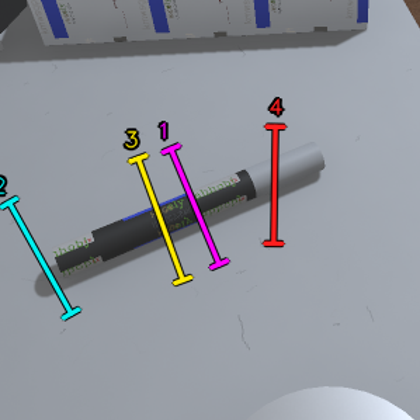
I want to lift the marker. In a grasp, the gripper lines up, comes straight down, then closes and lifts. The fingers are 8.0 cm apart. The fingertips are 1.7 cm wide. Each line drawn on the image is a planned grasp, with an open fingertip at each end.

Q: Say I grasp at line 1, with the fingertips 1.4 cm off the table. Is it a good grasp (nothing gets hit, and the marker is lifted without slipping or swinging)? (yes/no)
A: no
